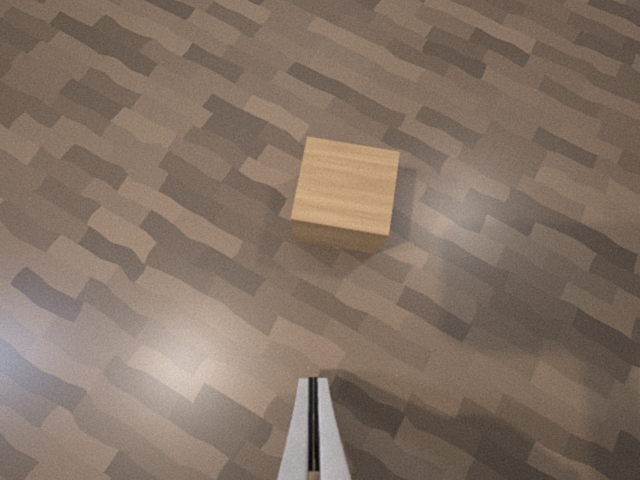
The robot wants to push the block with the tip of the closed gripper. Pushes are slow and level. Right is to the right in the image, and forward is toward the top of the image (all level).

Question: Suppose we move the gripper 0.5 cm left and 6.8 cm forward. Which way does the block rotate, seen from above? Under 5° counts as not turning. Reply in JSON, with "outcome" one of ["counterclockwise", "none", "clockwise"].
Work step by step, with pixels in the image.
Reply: The push goes from (313, 388) to (302, 218).
In the image, it goes mostly up.
The center of mass is at (343, 198).
The push's line passes left of the center of mass.
Pushing up, left of the center of mass, turns it clockwise.
Answer: {"outcome": "clockwise"}
